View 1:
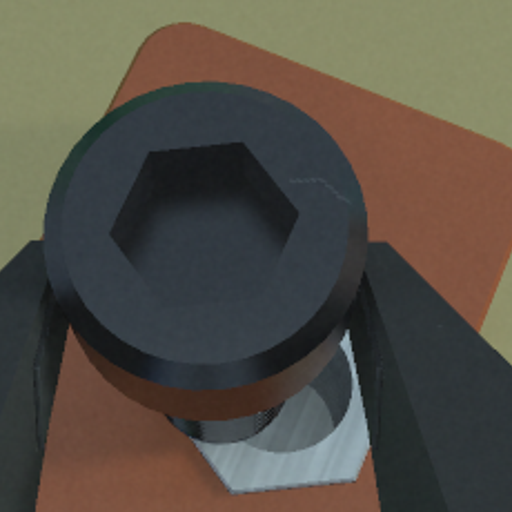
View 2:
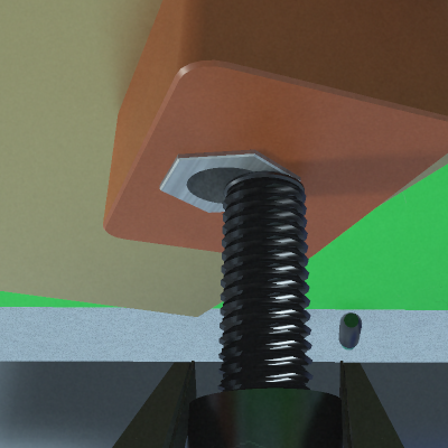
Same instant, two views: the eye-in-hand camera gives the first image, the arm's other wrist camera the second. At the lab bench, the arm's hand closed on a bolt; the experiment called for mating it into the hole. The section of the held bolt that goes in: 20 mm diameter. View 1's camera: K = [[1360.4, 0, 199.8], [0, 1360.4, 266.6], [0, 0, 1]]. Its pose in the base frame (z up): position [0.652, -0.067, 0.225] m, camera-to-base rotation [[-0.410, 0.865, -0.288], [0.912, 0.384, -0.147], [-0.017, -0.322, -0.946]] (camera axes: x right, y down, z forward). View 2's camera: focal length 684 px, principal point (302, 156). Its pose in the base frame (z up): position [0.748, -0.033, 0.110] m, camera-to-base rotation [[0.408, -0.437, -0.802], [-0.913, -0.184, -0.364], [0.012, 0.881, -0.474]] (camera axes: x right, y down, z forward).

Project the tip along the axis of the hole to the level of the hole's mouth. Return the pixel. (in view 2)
(264, 187)
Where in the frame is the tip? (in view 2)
(264, 189)
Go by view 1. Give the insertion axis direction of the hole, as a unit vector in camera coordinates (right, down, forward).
[0.02, 0.32, 0.95]
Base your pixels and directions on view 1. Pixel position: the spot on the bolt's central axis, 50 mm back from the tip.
(209, 274)
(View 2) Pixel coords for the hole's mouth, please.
(229, 186)
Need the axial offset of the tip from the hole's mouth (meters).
0.0005 m
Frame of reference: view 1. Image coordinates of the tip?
(220, 377)
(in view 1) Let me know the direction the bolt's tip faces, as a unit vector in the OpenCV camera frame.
[0.04, 0.29, 0.96]
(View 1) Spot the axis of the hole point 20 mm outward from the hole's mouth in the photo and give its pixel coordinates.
(286, 343)
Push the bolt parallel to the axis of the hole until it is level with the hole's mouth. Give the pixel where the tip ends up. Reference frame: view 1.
(220, 378)
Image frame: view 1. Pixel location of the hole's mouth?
(280, 381)
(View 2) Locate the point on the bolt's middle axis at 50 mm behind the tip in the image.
(265, 407)
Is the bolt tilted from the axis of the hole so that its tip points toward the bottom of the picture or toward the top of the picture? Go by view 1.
up
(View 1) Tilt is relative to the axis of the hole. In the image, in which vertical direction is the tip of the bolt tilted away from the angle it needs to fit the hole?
Up
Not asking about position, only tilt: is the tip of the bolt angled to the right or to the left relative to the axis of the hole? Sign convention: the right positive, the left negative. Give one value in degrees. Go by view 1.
+1
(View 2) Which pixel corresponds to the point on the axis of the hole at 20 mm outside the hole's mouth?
(225, 266)
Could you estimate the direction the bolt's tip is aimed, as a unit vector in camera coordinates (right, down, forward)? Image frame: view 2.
[-0.03, -0.87, 0.50]
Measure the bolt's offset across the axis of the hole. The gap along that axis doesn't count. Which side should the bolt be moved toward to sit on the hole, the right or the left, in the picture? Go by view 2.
left
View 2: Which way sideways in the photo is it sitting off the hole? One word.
right
